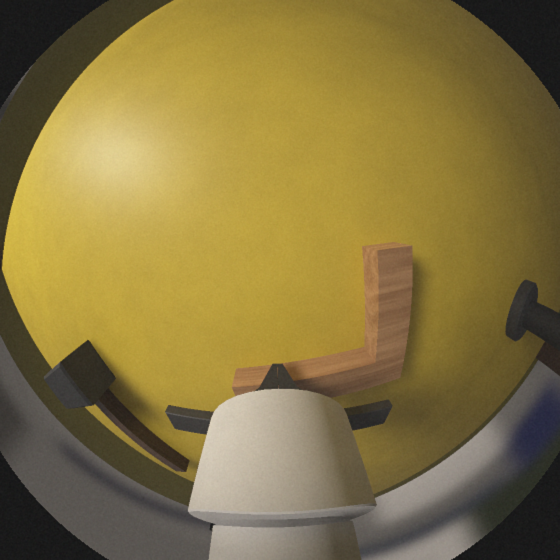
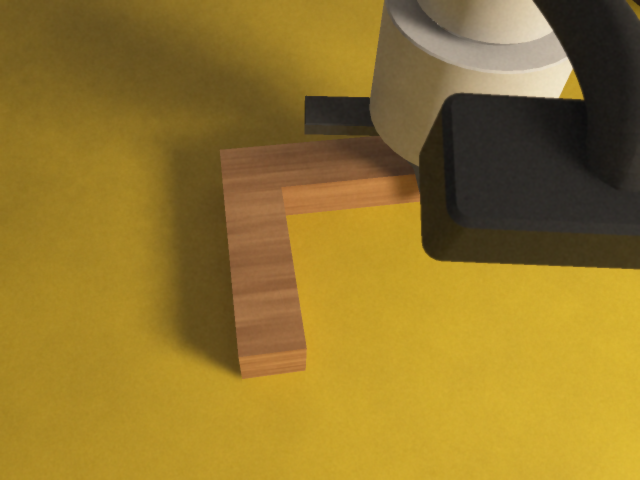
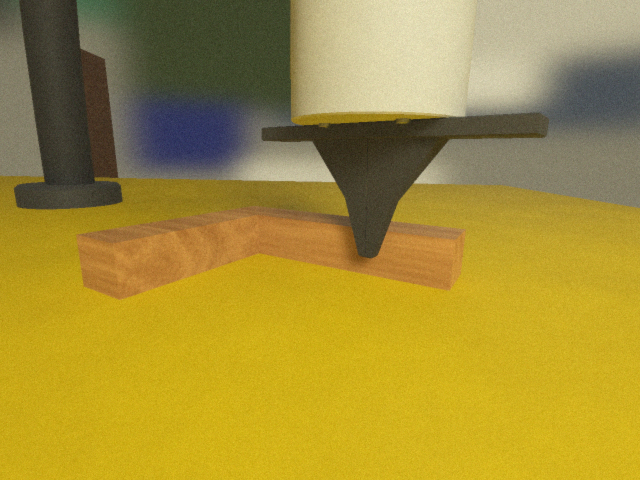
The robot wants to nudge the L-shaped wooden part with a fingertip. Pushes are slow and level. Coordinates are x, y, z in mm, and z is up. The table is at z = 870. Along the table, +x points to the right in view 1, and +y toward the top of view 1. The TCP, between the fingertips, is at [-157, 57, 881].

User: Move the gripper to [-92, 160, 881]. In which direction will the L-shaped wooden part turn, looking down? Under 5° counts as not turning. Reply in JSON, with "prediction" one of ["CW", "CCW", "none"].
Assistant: {"prediction": "none"}

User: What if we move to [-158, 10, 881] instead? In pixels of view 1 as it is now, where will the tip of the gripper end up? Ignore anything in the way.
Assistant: [276, 408]

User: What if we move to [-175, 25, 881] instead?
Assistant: [254, 396]

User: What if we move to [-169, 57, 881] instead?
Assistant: [258, 365]
